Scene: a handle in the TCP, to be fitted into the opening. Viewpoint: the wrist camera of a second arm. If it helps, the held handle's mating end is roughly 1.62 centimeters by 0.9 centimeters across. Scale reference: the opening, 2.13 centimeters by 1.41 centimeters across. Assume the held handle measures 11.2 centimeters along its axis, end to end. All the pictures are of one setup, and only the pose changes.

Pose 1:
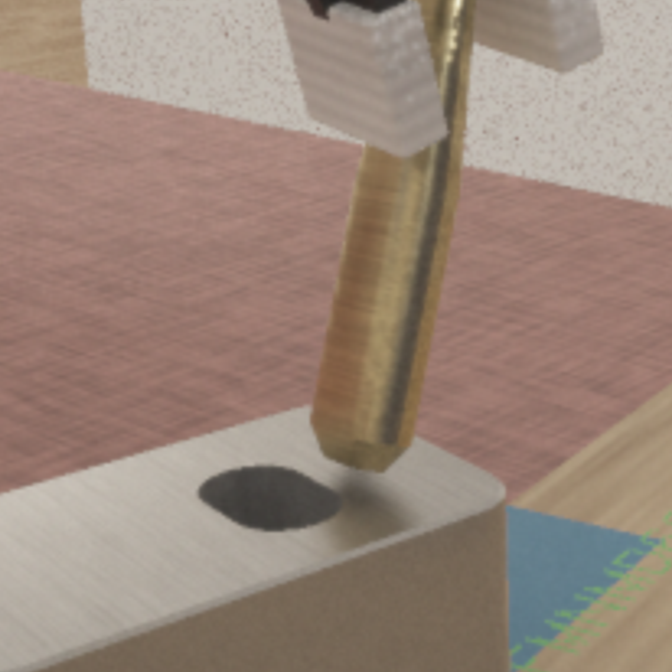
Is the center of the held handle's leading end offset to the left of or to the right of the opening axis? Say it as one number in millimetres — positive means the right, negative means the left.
+11

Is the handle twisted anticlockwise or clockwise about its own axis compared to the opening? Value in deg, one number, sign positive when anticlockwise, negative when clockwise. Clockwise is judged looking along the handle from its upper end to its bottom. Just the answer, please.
0

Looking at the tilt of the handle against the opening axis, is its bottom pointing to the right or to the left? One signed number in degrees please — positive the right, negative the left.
-14

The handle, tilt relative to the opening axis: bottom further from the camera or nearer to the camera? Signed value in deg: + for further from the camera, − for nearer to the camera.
-15

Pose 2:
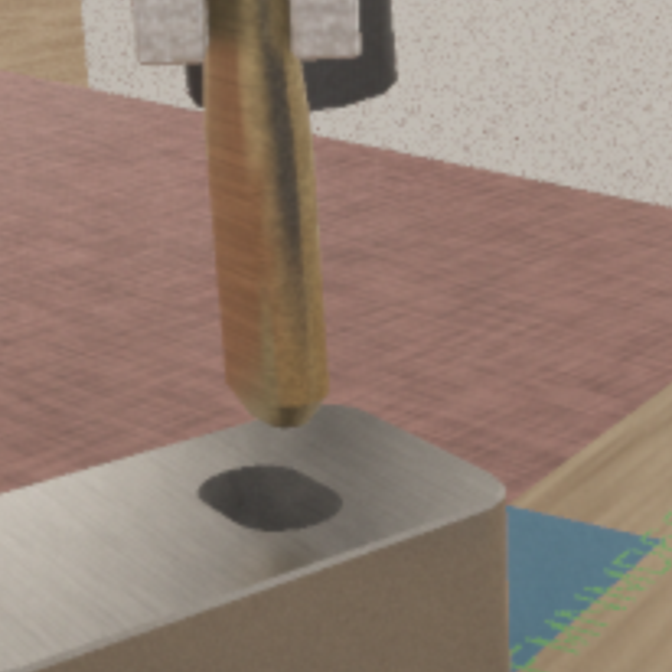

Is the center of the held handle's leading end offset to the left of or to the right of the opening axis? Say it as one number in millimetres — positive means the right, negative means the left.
+2

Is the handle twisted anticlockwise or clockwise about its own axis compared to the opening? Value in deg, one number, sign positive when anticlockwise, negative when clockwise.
0

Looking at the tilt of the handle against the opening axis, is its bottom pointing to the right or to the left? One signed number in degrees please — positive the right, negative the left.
+1

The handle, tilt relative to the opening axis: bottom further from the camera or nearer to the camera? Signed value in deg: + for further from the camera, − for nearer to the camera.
0

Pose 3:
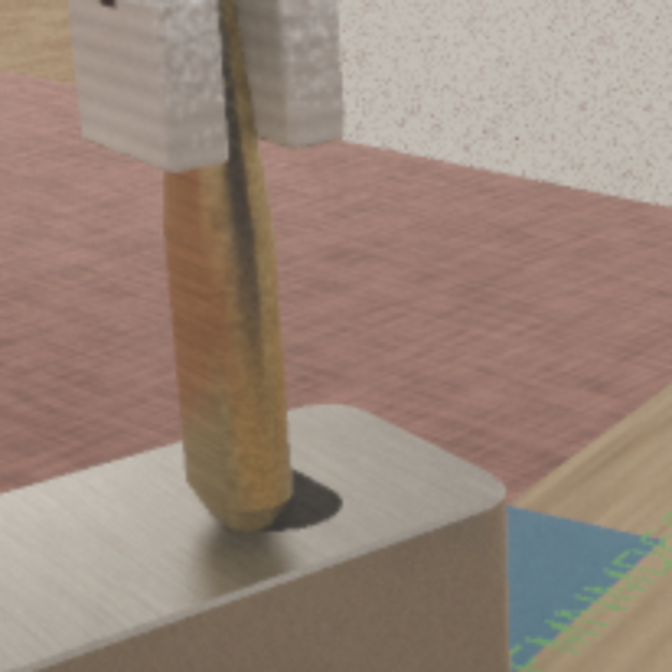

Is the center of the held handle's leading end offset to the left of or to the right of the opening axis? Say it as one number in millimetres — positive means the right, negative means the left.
-4

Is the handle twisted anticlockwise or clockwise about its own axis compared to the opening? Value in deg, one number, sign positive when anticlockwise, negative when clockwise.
0

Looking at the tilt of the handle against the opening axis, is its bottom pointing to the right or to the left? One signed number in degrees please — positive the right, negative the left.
0

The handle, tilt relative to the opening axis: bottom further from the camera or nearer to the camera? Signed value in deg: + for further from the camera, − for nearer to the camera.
0

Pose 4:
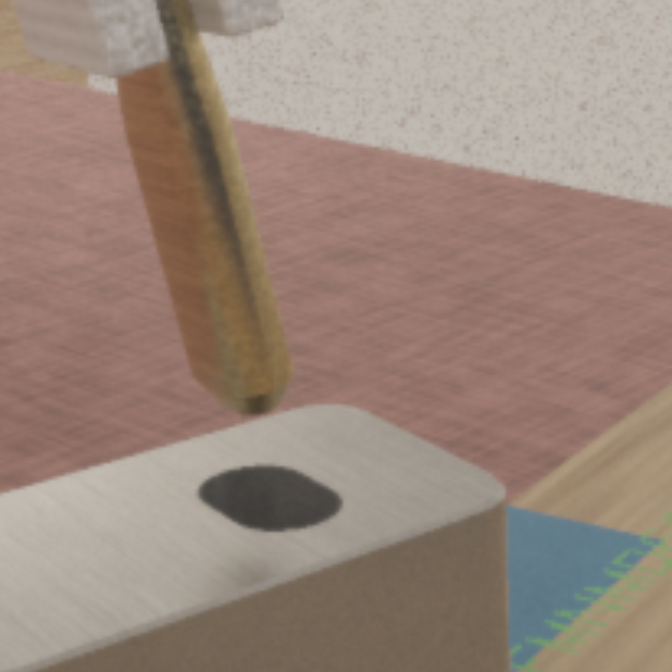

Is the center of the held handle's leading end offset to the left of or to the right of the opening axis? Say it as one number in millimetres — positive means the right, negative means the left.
-2

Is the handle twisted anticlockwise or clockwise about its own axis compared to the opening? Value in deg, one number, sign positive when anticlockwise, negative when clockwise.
0

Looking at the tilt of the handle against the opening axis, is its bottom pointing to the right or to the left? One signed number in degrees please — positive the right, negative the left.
+10

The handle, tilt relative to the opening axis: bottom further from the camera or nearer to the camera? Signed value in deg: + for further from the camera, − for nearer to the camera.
+3
